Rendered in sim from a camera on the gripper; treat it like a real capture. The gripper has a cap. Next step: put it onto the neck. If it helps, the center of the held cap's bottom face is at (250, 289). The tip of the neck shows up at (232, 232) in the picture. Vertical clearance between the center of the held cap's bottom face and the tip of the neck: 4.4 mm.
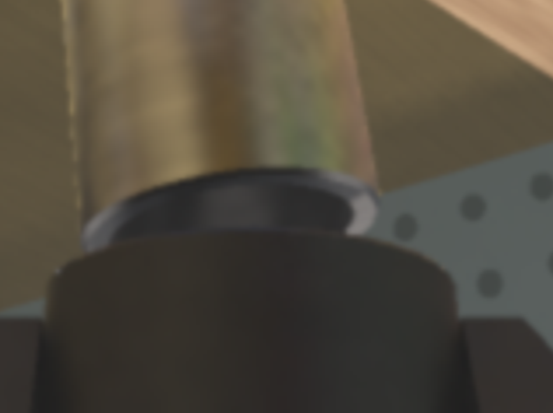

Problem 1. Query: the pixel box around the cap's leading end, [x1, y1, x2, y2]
[45, 225, 455, 342]
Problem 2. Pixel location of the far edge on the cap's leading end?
(257, 343)
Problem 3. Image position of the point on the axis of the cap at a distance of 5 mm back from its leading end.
(251, 392)
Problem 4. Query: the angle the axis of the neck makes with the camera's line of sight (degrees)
71
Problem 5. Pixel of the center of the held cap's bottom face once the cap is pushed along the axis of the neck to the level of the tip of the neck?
(238, 205)
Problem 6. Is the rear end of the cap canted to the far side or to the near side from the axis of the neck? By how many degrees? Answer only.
2° to the far side
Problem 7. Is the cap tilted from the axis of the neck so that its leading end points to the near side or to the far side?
Near side
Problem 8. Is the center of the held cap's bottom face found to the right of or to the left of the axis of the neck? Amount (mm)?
1 mm right
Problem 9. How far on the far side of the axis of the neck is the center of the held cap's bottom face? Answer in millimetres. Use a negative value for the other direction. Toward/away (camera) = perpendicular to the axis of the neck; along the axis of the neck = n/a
-4
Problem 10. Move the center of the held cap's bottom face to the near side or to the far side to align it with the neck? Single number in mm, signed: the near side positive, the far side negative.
-4
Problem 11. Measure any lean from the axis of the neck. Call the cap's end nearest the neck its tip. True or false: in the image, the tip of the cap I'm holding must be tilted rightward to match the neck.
False
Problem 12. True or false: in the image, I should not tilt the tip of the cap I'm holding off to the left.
False
